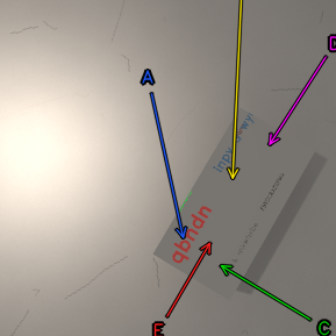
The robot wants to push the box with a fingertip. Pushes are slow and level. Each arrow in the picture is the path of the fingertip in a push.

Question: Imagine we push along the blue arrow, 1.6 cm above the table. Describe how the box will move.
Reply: It slides, and turns counterclockwise by about 20° (seen from above).
